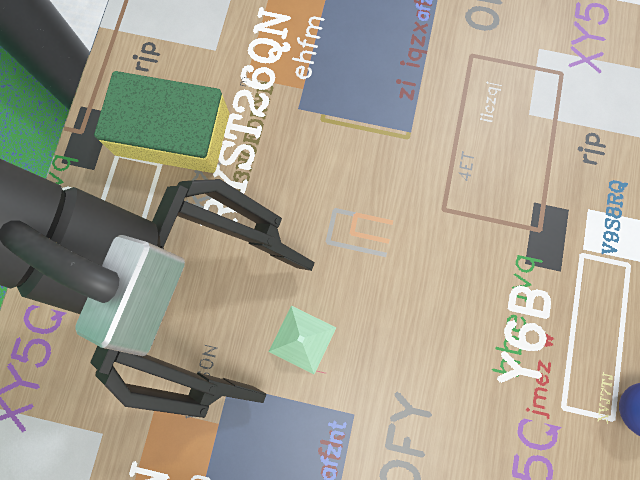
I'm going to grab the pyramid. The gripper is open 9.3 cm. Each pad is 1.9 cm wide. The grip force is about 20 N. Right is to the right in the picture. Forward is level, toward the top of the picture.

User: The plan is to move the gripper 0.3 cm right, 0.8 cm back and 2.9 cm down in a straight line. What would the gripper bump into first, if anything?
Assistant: The table
